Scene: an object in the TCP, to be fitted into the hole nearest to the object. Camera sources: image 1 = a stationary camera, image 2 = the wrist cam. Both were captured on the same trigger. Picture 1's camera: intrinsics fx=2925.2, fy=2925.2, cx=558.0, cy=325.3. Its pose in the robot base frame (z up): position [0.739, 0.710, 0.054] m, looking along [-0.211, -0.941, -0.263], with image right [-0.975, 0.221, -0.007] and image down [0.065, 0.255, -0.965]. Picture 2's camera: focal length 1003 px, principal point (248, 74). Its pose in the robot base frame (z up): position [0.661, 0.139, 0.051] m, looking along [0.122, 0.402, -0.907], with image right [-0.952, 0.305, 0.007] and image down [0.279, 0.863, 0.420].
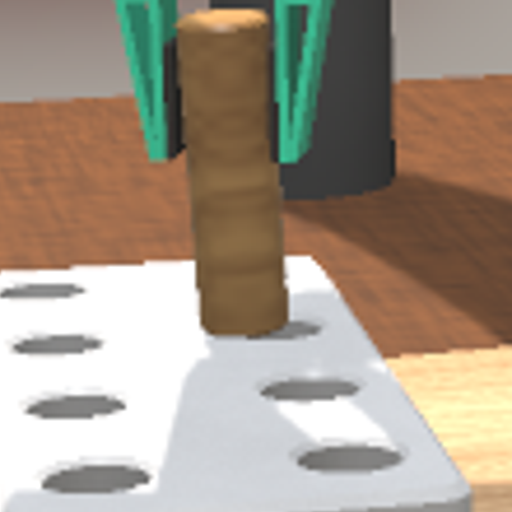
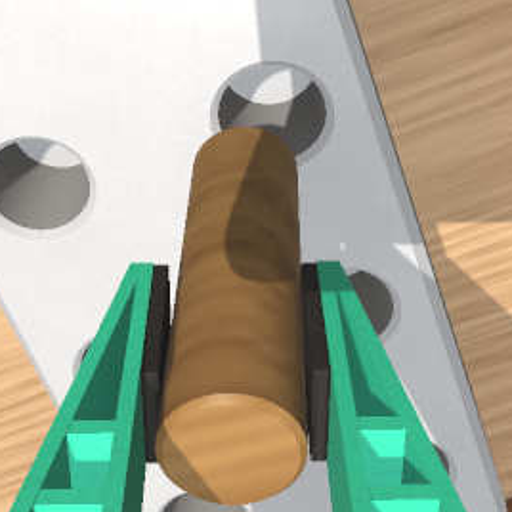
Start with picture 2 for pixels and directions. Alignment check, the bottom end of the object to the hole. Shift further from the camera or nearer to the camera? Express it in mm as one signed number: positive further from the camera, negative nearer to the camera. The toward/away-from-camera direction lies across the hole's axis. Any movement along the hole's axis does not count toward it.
-7.6
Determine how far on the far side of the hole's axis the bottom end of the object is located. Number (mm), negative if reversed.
+7.6
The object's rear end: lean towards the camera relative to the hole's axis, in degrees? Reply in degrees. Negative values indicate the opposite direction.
-2
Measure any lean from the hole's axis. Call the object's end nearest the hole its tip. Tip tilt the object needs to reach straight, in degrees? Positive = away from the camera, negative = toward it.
+2°
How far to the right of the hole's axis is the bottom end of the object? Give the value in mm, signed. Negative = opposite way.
-4.4
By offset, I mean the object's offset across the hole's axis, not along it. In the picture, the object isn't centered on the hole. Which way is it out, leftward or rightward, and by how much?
Leftward, 4.4 mm
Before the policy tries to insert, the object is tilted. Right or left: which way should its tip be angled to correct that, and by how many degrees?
Left, 2 degrees
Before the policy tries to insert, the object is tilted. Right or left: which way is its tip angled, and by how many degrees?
Right, 2 degrees
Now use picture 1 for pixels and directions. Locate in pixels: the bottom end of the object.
(244, 326)
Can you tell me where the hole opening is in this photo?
(276, 326)
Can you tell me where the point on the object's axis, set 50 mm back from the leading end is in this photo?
(223, 47)
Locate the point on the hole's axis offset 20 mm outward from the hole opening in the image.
(272, 217)
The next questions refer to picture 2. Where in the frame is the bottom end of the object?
(245, 169)
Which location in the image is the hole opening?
(272, 117)
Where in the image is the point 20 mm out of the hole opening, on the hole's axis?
(276, 187)
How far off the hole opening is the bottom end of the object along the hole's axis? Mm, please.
2.0 mm
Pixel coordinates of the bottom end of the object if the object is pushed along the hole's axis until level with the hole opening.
(245, 162)
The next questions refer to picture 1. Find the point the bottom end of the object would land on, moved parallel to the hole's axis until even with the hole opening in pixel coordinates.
(245, 337)
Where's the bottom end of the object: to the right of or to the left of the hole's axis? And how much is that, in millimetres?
Left, 5.5 mm
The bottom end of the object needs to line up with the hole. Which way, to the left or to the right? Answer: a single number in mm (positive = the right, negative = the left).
+5.5
